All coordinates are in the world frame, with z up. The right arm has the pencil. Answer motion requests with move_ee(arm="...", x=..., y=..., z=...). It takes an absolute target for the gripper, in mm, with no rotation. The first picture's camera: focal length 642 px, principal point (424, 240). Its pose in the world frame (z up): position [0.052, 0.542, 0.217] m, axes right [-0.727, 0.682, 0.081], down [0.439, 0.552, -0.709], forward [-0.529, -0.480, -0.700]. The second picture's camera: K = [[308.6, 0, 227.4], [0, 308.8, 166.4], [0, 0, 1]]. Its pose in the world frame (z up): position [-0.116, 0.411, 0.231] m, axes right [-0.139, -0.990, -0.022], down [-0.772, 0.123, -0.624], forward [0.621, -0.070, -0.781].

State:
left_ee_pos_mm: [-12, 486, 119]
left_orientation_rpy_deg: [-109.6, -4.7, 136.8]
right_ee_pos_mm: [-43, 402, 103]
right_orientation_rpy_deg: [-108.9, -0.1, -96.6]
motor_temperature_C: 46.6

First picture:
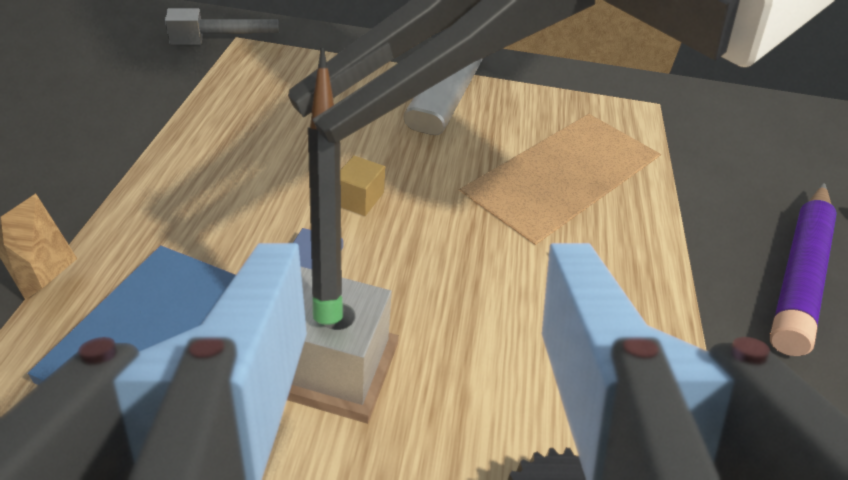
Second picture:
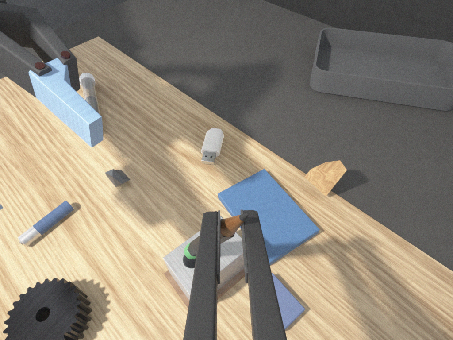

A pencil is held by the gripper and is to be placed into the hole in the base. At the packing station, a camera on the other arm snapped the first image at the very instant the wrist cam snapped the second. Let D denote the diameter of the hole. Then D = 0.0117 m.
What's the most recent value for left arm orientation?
[-109.6, -4.7, 136.8]
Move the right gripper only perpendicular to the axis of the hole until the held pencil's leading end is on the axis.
move_ee(arm="right", x=-47, y=402, z=103)
